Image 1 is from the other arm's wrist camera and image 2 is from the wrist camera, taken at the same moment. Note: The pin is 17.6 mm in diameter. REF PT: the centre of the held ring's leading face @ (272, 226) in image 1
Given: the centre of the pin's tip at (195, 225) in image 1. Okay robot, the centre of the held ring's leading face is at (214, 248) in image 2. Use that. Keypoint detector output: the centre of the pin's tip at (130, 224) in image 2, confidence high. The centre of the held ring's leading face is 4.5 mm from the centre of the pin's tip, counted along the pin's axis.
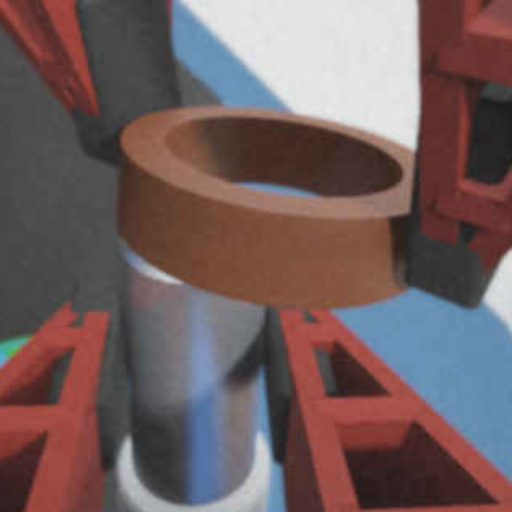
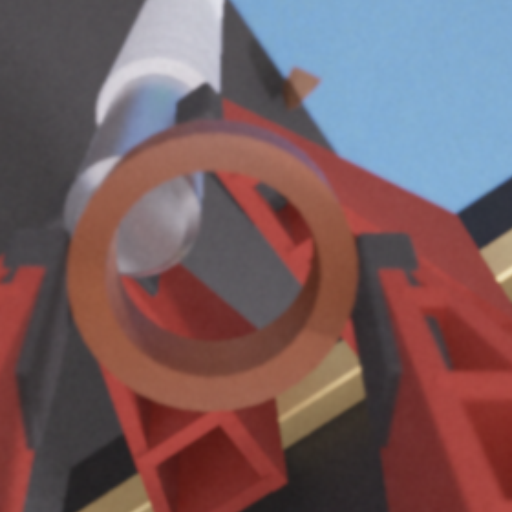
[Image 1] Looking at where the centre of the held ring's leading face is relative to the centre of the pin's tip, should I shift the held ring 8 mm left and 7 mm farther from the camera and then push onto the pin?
No. Swing the held ring's rear end 5° left and 8° closer to the camera, pivoting on its leading end. Then make that move, and push it straight on.
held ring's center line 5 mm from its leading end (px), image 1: (279, 182)
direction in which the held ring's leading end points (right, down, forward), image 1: [-0.13, 0.95, 0.30]
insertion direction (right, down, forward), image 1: [-0.04, 0.90, 0.43]
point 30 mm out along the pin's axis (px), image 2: (90, 389)
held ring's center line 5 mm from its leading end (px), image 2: (214, 263)
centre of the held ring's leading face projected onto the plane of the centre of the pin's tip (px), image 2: (215, 230)
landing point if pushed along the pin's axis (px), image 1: (269, 261)

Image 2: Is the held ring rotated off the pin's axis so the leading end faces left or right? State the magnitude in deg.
1° right

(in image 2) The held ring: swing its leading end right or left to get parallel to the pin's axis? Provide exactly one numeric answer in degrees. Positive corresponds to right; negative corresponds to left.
-1
